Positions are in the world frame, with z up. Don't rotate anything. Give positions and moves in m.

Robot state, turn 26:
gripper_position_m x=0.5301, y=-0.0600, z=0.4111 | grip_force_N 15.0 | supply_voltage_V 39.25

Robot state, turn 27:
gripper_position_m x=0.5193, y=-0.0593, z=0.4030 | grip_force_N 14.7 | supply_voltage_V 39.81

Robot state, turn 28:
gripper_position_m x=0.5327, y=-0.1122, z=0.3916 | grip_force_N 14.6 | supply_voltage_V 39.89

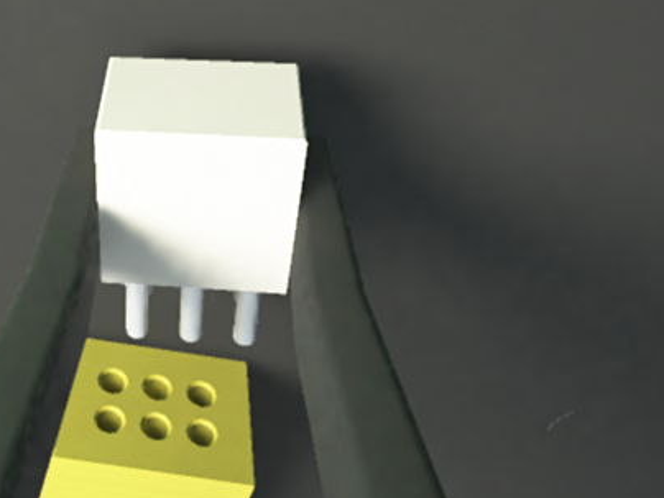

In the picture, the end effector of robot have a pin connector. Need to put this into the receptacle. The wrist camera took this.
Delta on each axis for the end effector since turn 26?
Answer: x=0.0026, y=-0.0522, z=-0.0195
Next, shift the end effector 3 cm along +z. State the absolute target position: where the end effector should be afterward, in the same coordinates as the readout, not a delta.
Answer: x=0.5327, y=-0.1122, z=0.4216
